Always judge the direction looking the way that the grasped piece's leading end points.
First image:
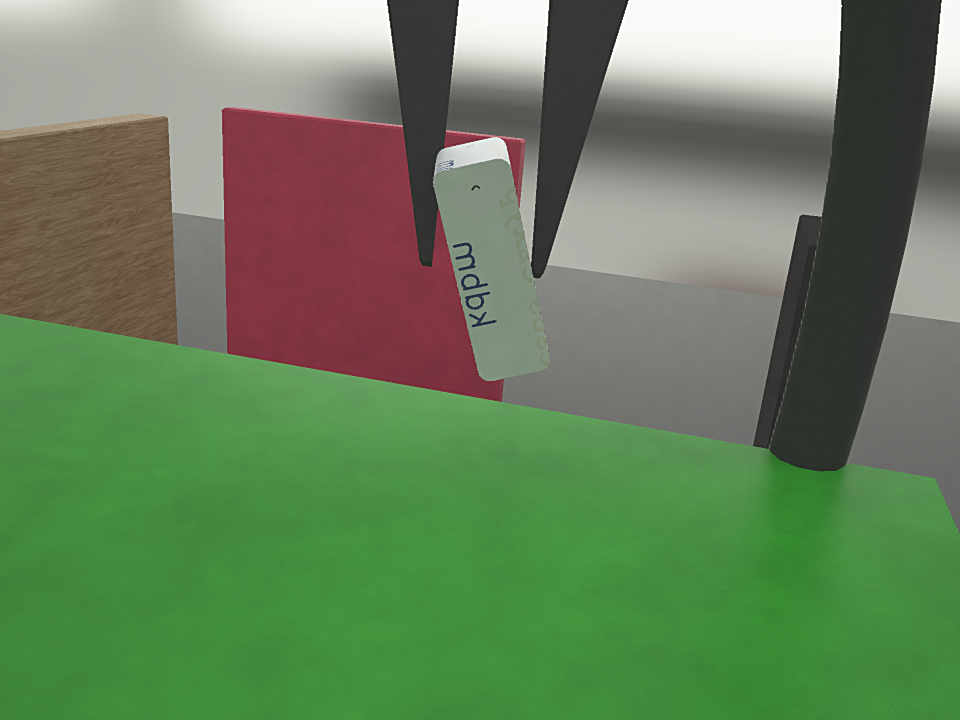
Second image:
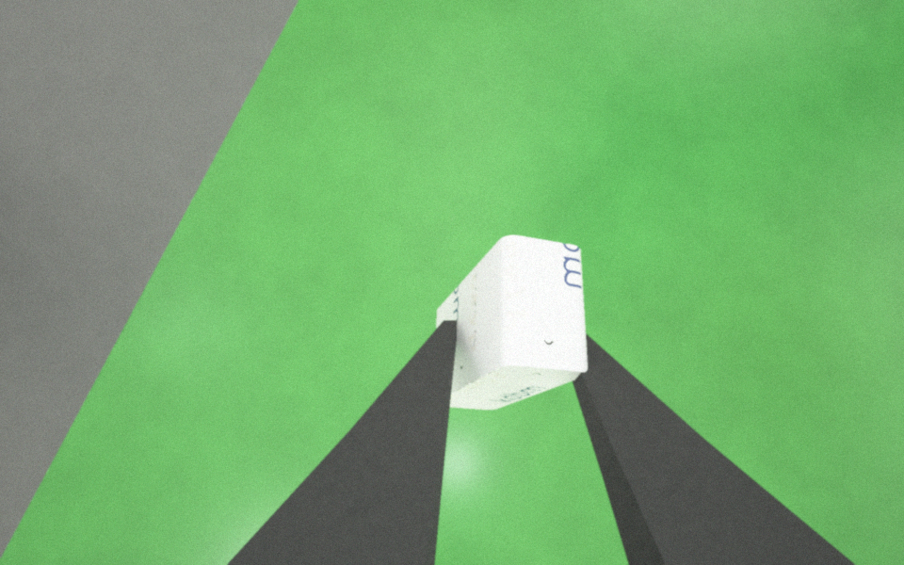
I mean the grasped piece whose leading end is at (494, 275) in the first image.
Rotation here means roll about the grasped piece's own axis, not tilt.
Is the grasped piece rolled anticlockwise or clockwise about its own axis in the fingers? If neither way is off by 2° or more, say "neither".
clockwise

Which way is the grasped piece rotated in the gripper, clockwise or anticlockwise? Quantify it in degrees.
19° clockwise
